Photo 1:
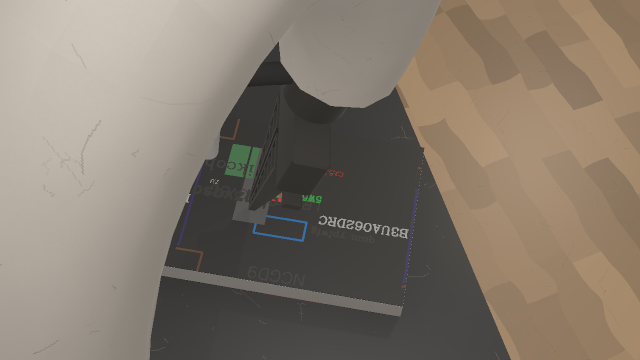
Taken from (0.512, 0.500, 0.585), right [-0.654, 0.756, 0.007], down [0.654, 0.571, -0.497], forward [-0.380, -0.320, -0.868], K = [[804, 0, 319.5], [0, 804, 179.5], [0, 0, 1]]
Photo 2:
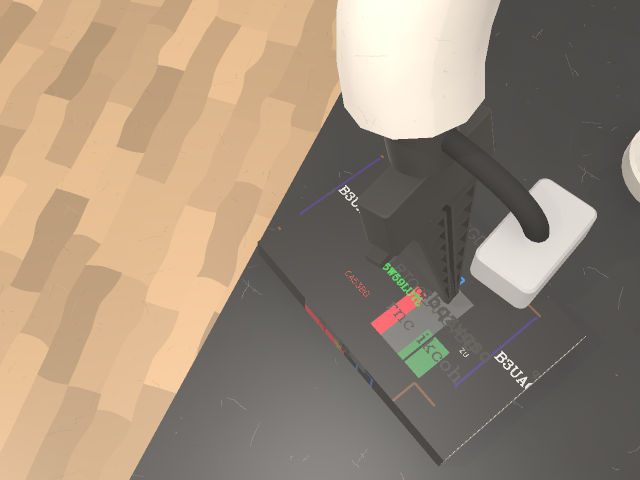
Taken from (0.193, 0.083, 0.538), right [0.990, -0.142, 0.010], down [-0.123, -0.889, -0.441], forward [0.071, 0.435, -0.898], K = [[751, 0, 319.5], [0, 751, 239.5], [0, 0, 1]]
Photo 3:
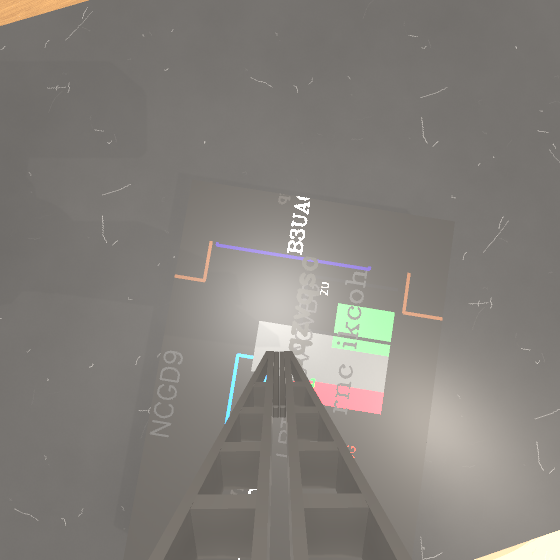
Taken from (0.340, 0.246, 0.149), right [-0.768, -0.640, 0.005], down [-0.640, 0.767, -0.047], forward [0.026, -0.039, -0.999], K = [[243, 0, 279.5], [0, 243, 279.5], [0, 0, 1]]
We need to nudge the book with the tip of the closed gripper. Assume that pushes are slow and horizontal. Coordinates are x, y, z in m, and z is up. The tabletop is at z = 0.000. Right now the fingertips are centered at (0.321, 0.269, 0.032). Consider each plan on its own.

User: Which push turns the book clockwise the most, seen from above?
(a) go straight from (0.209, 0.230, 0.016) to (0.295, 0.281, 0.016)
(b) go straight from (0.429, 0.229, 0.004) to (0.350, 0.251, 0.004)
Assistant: (b)
